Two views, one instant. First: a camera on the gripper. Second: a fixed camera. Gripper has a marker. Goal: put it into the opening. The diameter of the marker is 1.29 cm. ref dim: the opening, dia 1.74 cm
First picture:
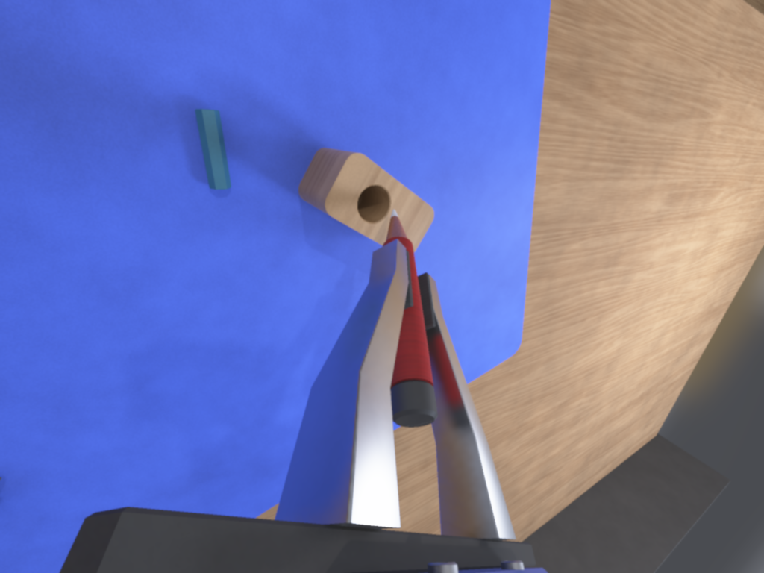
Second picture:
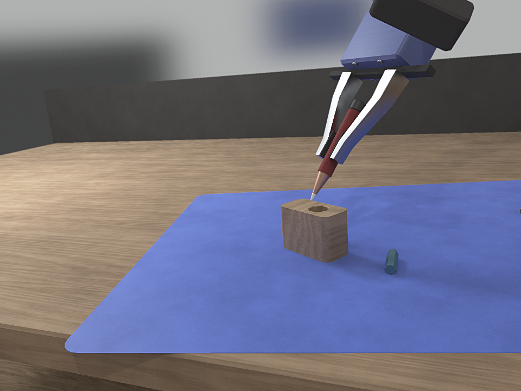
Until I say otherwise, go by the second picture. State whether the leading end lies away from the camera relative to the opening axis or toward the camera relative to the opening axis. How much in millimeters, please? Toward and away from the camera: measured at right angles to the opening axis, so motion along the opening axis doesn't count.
away, 3.5 mm
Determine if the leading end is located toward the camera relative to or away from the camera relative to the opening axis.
away
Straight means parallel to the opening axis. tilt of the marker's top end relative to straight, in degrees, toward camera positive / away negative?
-20.4°
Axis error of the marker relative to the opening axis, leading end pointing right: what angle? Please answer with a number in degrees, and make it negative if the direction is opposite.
-29.1
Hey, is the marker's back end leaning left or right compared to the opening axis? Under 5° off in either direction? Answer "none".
right
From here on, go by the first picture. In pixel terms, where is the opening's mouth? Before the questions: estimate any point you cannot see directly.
(374, 204)
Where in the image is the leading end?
(393, 210)
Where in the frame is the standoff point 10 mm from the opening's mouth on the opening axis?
(385, 208)
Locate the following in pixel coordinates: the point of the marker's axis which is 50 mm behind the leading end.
(402, 293)
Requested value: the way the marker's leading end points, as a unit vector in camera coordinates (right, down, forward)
[-0.04, -0.76, 0.65]
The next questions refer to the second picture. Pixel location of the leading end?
(310, 200)
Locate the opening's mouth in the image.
(318, 208)
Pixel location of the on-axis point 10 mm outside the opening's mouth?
(318, 197)
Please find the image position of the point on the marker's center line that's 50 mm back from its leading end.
(336, 149)
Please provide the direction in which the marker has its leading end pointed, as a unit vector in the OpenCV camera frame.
[-0.45, 0.89, -0.02]
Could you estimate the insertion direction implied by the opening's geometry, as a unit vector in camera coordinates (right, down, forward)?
[0.07, 0.96, 0.26]
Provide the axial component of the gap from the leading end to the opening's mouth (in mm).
6.5 mm
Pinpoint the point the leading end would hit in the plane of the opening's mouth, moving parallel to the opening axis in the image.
(311, 207)
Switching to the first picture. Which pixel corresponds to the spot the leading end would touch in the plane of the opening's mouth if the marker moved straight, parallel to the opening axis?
(386, 207)
